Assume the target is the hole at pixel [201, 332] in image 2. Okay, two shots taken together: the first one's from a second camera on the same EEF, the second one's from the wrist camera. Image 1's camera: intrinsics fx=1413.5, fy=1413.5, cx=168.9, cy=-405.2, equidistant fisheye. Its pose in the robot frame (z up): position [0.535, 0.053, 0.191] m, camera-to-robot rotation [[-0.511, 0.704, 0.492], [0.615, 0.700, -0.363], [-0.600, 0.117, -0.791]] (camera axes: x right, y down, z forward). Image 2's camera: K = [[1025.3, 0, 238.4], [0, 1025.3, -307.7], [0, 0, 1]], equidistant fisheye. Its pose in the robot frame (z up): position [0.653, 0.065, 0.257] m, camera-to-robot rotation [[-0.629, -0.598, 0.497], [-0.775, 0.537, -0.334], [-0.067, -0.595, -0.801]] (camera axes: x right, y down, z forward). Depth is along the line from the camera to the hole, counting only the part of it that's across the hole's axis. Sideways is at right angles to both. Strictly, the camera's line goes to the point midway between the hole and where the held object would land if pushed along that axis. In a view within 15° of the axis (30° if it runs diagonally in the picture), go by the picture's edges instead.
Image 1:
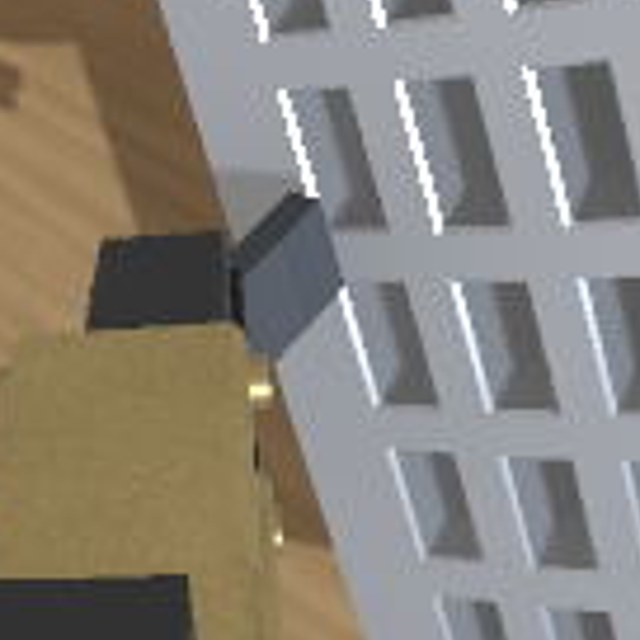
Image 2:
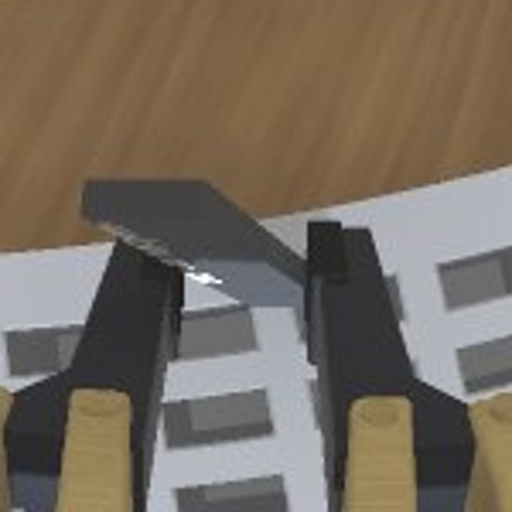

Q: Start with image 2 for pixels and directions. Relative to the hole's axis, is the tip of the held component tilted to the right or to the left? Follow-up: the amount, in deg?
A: 12.0° right
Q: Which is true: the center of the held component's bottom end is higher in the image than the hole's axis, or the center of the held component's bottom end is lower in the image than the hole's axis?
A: Higher
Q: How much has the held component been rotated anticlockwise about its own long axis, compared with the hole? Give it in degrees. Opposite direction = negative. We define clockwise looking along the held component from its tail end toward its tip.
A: -11.3
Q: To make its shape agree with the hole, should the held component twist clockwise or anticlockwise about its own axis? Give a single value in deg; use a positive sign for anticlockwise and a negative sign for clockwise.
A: 11.3
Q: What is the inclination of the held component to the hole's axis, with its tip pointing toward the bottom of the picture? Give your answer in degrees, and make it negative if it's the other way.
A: 5.8
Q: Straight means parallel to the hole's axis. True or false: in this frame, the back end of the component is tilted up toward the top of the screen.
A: True
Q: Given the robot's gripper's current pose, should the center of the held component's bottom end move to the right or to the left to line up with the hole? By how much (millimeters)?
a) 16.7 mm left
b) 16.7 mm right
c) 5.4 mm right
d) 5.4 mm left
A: a
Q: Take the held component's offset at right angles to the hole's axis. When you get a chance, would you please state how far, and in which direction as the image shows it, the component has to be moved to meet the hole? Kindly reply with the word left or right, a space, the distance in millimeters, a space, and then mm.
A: left 16.7 mm
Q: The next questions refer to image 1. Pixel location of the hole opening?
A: (388, 347)
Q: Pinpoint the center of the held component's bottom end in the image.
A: (318, 238)
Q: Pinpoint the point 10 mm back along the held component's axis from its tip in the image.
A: (271, 287)
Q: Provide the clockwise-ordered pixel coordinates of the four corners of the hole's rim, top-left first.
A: (340, 284), (400, 285), (436, 409), (377, 405)
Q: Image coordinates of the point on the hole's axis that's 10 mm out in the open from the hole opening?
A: (349, 388)
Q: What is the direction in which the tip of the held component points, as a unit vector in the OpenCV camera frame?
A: [0.63, -0.33, 0.70]
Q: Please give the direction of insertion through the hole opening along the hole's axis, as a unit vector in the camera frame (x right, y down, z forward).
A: [0.60, -0.12, 0.79]
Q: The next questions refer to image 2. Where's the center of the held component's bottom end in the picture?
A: (291, 294)
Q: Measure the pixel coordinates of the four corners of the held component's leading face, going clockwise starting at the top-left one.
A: (252, 282), (332, 281), (332, 306), (251, 307)
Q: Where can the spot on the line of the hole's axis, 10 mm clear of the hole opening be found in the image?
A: (195, 331)
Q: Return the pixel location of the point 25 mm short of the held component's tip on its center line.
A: (256, 273)
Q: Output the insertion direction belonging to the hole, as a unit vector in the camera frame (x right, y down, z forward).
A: [0.07, 0.59, 0.80]
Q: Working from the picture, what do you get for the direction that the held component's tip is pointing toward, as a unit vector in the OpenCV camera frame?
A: [0.27, 0.65, 0.71]
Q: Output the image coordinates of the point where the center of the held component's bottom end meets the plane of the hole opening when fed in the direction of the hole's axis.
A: (292, 295)
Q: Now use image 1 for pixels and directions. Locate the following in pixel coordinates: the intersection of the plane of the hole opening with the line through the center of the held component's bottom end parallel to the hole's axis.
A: (326, 231)
